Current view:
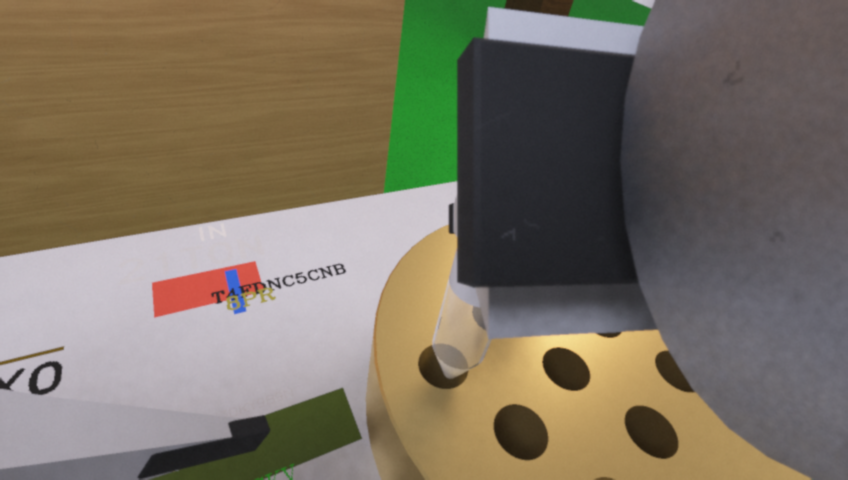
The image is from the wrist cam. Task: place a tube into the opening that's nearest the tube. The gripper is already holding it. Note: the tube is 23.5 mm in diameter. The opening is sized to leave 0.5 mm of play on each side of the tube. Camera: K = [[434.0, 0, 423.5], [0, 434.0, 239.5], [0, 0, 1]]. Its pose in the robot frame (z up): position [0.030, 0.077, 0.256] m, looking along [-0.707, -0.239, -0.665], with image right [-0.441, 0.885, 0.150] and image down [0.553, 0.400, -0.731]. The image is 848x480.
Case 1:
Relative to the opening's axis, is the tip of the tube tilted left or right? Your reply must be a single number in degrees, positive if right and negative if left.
1
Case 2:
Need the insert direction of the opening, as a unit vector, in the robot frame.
[0.00, 0.00, -1.00]
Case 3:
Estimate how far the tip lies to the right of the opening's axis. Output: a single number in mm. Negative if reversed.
4.1
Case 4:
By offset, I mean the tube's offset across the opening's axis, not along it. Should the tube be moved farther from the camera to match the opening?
Yes
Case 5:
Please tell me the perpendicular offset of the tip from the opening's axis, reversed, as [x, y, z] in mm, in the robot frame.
[-3.5, -4.6, 0.0]
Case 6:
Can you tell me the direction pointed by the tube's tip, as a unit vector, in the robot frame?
[0.03, 0.02, -1.00]
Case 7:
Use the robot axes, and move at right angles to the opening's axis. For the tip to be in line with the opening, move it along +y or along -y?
-y
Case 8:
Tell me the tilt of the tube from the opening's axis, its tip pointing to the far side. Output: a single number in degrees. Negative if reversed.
-2
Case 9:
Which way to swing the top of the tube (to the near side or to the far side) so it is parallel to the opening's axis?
Near side
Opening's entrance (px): (443, 365)
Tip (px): (450, 372)
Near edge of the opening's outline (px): (435, 387)
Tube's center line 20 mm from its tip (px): (458, 347)
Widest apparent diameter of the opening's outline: 52 px
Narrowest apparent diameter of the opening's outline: 44 px
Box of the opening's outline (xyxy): [418, 343, 468, 389]
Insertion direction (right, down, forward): [-0.15, 0.73, 0.67]
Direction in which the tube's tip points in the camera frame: [-0.15, 0.76, 0.64]
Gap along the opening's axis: 2.4 mm
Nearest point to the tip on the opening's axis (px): (444, 362)
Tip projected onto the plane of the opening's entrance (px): (449, 375)
